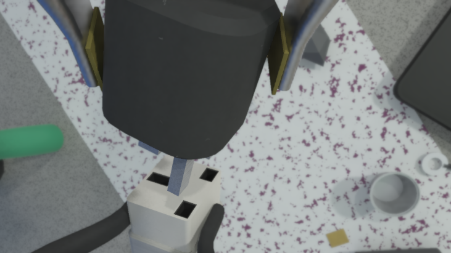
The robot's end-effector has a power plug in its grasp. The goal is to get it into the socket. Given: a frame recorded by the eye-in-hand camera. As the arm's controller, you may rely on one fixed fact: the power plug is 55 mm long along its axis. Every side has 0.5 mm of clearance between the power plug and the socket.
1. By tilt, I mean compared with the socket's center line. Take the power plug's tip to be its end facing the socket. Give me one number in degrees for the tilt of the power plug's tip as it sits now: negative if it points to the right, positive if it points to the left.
+11°
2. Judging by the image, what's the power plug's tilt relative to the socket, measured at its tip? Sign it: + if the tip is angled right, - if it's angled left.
-11°
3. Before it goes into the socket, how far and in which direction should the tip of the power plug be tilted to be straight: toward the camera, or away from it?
4° toward the camera
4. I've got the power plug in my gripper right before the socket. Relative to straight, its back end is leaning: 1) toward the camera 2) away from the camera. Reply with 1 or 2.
1
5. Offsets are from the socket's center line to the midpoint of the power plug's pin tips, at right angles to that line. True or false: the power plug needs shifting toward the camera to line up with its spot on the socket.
False
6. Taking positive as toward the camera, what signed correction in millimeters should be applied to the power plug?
-10 mm
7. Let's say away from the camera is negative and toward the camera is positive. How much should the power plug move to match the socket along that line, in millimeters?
-10 mm
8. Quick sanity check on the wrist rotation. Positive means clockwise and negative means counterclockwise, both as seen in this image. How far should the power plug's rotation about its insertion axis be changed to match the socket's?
-2°
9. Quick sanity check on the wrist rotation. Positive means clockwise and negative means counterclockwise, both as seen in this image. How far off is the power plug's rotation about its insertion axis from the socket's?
2°
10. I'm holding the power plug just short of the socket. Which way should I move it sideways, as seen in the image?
Right.
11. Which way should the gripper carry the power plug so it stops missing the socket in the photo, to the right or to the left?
It should carry it to the right.
